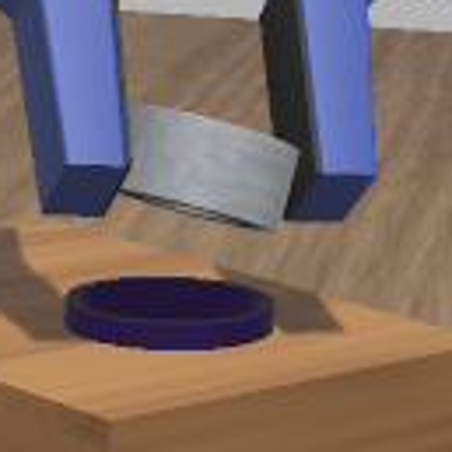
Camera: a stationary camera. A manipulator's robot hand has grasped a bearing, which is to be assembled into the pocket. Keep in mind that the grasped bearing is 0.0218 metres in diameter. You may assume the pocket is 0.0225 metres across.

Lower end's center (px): [190, 210]
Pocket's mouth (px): [170, 299]
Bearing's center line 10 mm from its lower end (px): [212, 130]
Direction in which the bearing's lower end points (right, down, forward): [-0.25, 0.96, -0.11]
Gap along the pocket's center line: 12.4 mm
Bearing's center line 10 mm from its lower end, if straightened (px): [193, 128]
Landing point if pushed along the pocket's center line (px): [186, 309]

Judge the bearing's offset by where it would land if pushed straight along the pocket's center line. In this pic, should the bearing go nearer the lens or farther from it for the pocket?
Farther

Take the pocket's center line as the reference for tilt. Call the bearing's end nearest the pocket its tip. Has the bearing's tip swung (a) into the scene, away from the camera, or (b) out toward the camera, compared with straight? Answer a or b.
b

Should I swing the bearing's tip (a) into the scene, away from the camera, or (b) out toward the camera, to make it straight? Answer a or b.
a

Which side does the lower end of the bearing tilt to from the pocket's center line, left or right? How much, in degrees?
13 degrees left

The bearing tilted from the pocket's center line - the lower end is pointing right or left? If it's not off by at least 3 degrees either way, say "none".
Left

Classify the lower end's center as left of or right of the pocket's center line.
Right

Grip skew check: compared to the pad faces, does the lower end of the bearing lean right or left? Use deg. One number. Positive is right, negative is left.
-14
